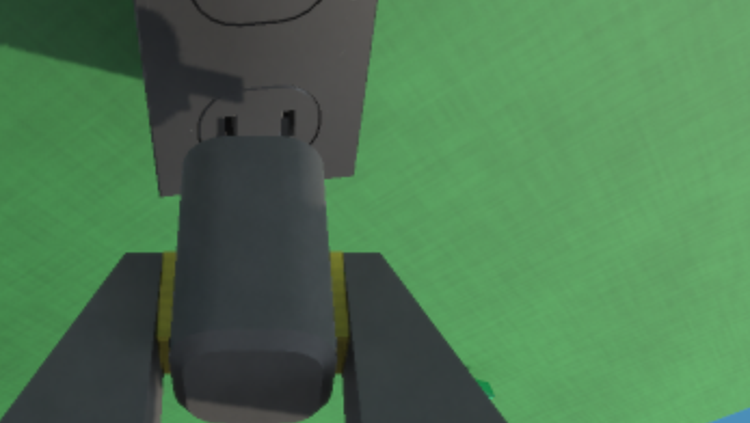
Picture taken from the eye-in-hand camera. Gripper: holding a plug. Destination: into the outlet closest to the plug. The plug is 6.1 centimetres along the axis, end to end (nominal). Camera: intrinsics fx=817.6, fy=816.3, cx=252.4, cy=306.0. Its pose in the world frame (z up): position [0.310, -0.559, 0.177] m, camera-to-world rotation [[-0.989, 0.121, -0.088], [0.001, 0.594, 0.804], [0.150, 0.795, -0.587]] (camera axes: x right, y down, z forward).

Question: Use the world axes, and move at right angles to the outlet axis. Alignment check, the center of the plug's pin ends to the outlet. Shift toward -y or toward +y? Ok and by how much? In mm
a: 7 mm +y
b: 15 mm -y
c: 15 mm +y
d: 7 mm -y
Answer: a

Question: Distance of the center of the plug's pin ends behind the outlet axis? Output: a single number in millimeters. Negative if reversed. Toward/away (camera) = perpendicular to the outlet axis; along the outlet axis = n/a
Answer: -7

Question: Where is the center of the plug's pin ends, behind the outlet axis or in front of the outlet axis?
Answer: in front

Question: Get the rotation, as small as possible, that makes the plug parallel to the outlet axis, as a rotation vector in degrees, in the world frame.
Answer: [1, -9, 0]

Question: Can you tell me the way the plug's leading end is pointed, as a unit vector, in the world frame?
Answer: [-0.15, -0.01, -0.99]

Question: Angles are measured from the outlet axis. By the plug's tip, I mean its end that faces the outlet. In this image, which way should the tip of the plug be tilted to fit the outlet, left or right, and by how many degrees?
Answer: Left, 8.6 degrees

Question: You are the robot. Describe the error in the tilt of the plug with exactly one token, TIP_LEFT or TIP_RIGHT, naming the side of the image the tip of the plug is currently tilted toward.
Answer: TIP_RIGHT

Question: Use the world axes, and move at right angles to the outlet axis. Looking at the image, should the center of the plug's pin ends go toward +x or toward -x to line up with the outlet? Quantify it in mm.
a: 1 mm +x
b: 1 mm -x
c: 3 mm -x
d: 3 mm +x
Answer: c

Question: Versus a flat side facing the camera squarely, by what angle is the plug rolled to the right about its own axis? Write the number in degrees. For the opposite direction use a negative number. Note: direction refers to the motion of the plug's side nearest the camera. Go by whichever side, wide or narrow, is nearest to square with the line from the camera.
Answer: 0.0

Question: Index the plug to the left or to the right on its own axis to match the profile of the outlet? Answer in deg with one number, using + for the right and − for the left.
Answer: 0.0
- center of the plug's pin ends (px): (252, 128)
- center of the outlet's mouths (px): (259, 127)
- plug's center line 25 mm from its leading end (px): (252, 220)
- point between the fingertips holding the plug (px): (252, 270)
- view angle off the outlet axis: 42.0°
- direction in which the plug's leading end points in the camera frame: [0.00, -0.81, 0.58]
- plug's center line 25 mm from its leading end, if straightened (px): (273, 218)
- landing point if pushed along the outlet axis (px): (247, 104)
